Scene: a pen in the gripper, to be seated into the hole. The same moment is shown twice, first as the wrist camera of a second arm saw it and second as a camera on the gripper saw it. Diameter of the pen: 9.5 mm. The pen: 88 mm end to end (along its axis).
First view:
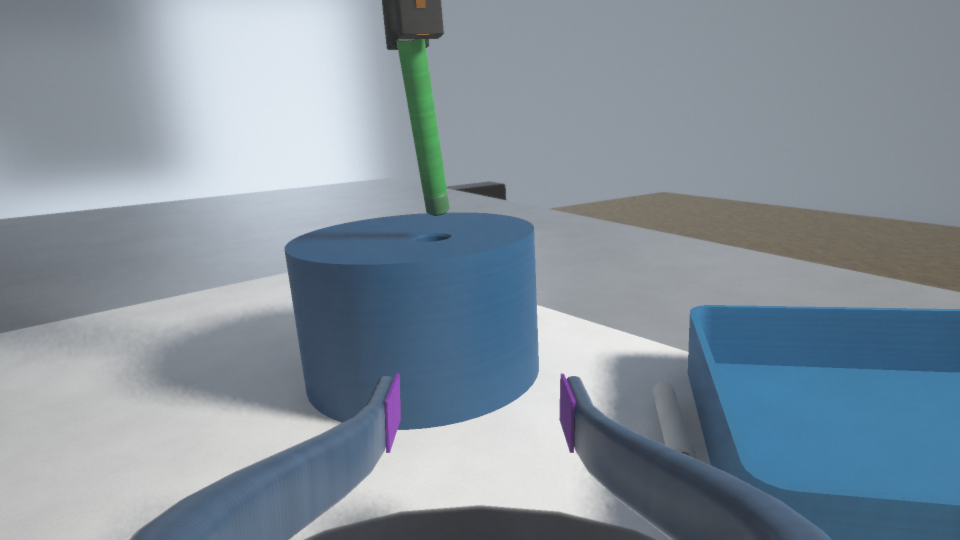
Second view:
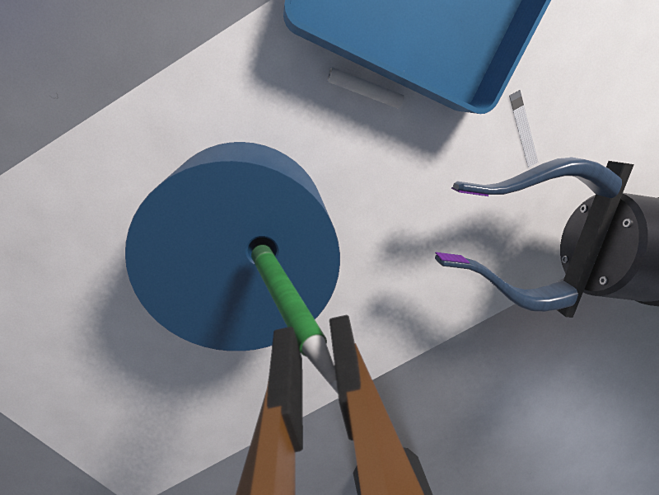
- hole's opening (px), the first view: (431, 237)
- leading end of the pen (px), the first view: (438, 211)
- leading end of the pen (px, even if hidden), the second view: (260, 253)
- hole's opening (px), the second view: (262, 251)
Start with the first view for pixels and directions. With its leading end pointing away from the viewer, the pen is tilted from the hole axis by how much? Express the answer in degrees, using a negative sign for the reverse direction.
17
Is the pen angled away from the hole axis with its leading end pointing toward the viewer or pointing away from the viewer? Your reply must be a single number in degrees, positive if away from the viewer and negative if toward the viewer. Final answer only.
17
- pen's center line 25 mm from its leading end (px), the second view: (276, 281)
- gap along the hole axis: 0.0103 m
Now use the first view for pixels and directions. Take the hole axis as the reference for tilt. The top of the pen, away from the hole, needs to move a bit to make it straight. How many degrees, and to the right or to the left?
4° to the right
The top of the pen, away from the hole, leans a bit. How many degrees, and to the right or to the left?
4° to the left
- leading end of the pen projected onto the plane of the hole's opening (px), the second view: (261, 244)
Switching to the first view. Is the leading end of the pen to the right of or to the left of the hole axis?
right
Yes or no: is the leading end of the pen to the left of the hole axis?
no
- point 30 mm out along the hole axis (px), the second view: (260, 279)
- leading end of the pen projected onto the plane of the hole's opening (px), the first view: (440, 236)
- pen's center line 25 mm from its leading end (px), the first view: (428, 152)
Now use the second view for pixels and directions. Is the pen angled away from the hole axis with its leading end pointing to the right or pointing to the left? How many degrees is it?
left, 17 degrees
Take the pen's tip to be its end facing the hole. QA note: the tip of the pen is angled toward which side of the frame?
Left
